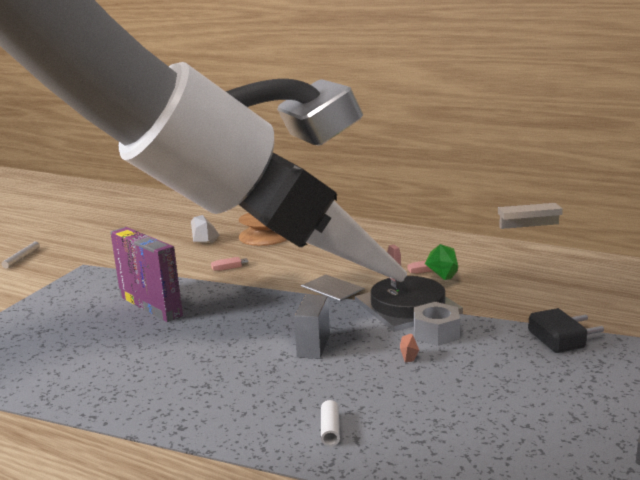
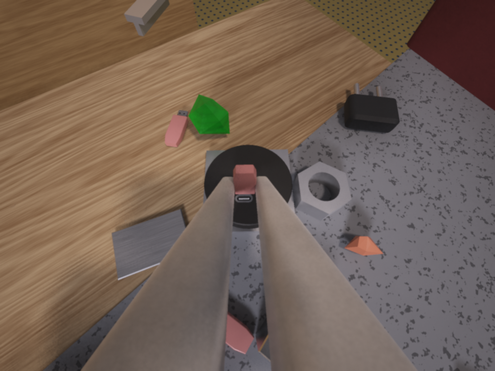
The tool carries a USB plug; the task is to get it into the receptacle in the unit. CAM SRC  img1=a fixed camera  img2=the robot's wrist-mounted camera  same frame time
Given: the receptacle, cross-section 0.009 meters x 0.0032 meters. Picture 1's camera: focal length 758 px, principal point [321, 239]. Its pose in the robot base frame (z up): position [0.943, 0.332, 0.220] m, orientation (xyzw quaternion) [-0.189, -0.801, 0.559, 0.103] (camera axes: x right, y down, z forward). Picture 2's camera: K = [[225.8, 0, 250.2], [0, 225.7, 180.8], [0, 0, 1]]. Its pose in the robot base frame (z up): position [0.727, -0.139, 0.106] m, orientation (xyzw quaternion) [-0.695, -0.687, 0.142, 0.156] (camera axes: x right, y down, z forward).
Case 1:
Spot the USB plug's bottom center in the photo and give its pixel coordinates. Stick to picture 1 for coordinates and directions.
[394, 286]
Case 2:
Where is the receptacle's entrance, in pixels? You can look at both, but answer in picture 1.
[392, 292]
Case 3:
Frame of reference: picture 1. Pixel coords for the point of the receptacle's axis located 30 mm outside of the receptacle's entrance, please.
[392, 256]
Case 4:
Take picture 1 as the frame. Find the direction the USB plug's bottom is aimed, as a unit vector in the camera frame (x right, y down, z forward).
[0.05, 0.93, 0.35]
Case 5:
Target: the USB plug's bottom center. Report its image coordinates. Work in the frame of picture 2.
[245, 193]
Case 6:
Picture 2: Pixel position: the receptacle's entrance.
[243, 198]
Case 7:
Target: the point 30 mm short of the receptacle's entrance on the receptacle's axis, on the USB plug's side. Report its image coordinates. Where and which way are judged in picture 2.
[243, 178]
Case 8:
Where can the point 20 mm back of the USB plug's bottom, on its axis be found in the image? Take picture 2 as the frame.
[244, 180]
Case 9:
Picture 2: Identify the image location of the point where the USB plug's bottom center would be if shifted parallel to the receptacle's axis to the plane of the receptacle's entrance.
[245, 196]
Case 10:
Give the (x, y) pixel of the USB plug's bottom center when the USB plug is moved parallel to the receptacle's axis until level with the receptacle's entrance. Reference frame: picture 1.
[394, 292]
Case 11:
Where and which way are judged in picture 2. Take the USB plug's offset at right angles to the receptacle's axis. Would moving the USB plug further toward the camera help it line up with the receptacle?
Yes
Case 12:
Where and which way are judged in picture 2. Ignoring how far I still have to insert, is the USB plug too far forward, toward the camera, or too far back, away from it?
It's too far back.
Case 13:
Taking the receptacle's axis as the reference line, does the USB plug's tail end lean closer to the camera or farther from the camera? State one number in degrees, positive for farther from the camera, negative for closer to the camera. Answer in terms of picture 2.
0
